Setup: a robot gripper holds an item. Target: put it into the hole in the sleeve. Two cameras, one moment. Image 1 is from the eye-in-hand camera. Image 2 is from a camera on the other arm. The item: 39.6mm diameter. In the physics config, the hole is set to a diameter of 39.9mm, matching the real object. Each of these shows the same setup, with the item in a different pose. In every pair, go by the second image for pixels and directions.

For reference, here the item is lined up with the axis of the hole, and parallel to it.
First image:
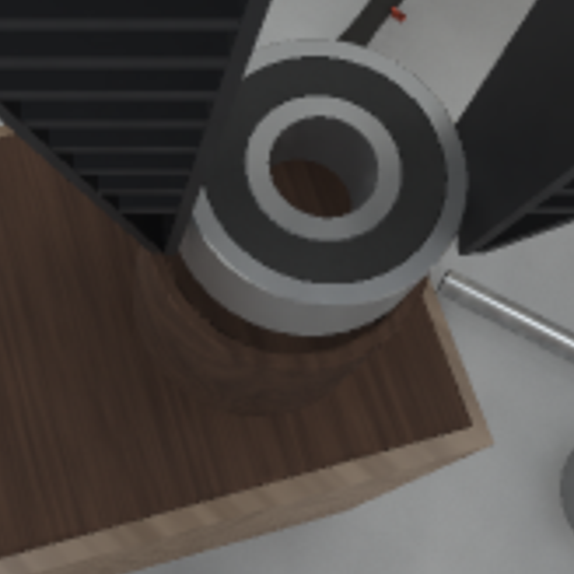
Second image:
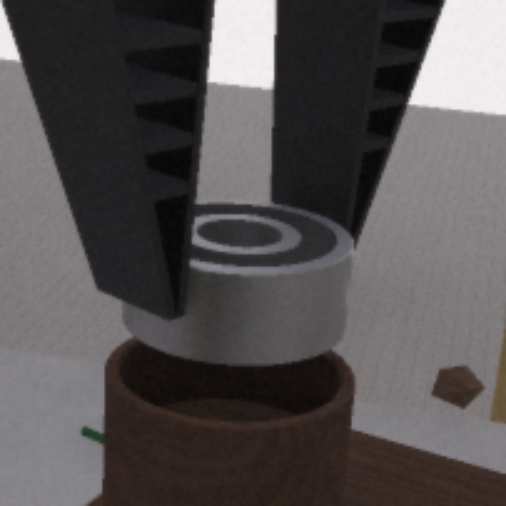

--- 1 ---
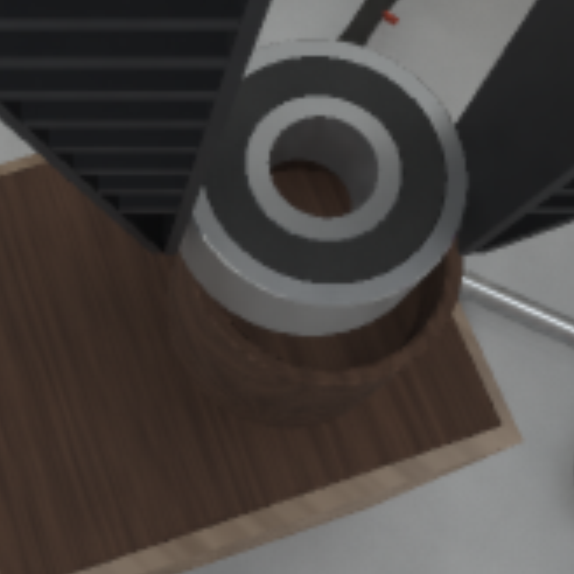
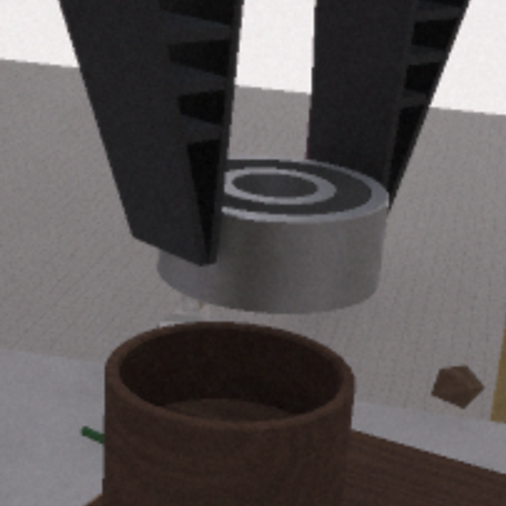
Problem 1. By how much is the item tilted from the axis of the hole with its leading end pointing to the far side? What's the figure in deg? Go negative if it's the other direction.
0
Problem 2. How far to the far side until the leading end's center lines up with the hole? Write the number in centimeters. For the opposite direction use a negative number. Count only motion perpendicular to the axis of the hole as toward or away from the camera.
-0.44
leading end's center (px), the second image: (268,271)
